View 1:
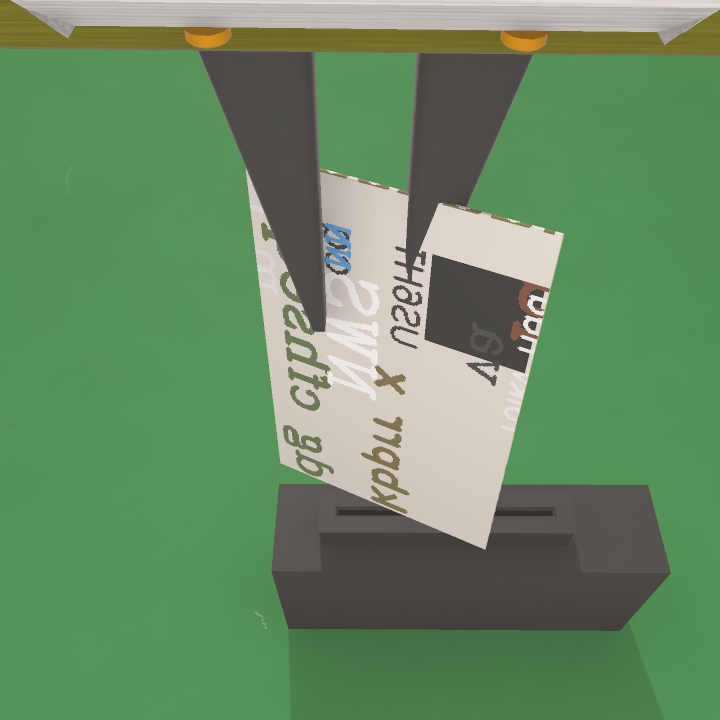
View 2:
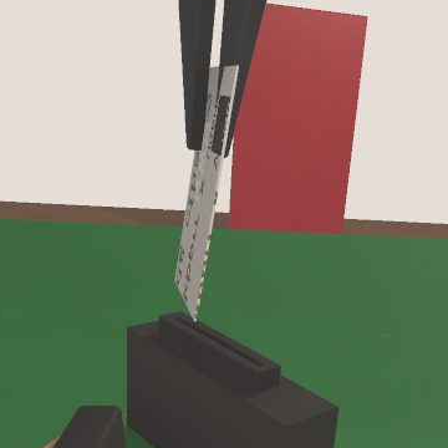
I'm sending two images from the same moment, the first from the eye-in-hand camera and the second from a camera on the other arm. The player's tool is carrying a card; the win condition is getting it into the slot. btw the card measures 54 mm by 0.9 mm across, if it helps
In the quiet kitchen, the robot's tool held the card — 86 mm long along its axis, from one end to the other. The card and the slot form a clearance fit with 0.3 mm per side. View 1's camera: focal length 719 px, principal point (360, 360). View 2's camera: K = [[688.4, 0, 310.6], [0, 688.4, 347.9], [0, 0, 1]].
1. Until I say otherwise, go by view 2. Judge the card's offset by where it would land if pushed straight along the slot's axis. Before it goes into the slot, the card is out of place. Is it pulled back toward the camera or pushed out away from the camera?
Pushed out
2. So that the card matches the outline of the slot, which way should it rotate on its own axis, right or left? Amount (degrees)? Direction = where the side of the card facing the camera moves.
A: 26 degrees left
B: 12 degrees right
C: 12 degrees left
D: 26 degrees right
D
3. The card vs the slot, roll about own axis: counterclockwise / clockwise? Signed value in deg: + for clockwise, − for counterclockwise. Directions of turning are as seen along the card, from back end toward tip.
26
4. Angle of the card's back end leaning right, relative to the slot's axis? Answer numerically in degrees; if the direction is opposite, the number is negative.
7
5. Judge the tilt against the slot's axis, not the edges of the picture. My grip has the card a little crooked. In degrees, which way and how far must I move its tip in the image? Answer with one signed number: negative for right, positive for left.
-7°
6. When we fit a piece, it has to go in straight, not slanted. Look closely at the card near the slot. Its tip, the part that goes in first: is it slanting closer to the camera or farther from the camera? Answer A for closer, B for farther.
A
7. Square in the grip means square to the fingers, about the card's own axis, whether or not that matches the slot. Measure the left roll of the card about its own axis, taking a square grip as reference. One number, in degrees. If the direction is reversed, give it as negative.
26
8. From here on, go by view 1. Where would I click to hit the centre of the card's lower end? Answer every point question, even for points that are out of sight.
(378, 503)
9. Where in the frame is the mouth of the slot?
(445, 511)
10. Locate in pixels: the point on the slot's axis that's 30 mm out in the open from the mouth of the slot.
(456, 451)
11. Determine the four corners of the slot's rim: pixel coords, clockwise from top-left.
(341, 508), (549, 509), (550, 514), (341, 514)
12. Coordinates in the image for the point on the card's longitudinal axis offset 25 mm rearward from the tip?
(381, 437)
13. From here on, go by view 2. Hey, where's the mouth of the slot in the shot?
(215, 339)
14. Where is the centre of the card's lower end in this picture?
(184, 299)
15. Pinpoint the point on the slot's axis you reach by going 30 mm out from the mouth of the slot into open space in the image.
(219, 263)
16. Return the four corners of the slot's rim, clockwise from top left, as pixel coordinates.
(175, 318), (178, 317), (261, 363), (258, 364)
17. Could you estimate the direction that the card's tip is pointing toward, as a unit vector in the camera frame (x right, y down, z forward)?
[-0.21, 0.93, 0.30]
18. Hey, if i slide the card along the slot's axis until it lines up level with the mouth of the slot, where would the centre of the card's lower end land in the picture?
(183, 326)
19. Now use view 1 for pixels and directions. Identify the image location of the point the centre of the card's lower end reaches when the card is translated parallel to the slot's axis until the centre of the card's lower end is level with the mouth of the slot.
(378, 523)
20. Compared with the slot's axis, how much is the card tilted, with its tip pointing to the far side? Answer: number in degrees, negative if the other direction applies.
-8
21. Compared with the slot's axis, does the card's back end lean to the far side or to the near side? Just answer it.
far side
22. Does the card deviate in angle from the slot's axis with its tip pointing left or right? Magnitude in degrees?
0 degrees
